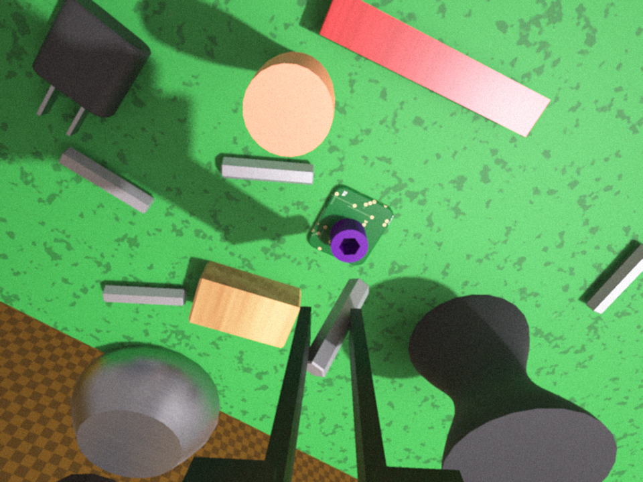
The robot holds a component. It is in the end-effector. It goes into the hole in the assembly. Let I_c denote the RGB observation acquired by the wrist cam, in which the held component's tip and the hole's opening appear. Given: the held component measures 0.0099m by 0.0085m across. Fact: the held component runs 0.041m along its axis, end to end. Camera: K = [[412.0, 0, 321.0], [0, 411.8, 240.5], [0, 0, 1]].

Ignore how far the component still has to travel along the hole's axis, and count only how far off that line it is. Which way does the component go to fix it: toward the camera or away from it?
Toward the camera, 2.6 mm.

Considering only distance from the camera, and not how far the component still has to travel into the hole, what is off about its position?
It is too far from the camera

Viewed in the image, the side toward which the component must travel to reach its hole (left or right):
Left

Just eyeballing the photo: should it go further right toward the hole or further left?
It should go further left.

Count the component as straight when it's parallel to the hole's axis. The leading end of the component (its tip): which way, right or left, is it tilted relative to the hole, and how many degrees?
Right, 29.8°

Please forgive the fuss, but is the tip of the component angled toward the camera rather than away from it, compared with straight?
Yes
